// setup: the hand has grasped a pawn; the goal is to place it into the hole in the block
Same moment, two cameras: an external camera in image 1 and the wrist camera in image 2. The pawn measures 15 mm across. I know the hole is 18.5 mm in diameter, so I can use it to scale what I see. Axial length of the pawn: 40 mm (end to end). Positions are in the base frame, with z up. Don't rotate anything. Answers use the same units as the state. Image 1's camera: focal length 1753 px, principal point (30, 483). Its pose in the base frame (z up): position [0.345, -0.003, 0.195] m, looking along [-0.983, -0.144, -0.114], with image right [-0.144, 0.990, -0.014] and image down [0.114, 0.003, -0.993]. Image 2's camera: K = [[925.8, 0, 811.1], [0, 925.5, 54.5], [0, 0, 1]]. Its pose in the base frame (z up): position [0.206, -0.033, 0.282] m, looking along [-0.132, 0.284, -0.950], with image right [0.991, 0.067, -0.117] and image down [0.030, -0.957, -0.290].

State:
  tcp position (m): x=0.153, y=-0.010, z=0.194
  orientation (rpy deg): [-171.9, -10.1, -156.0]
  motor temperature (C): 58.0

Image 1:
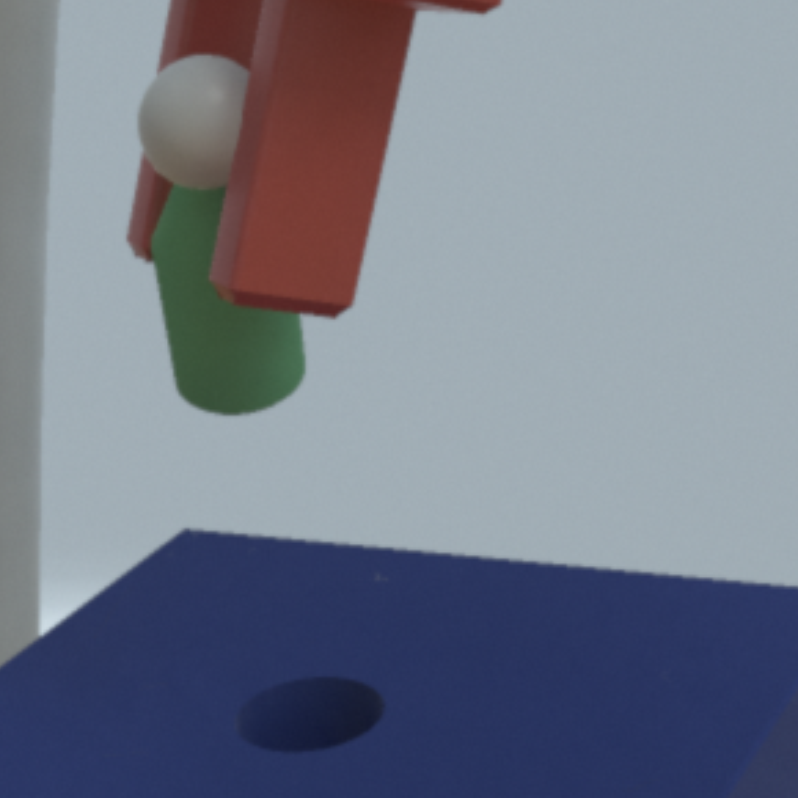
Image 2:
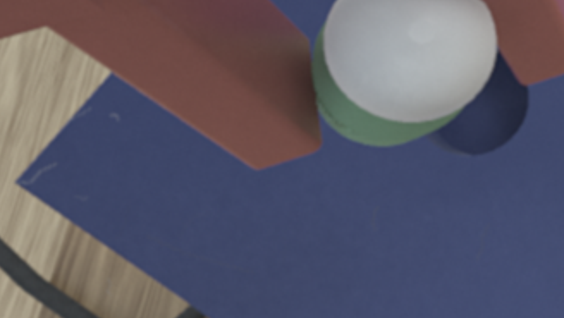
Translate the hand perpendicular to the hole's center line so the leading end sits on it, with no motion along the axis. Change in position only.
x=0.000, y=0.001, z=0.000
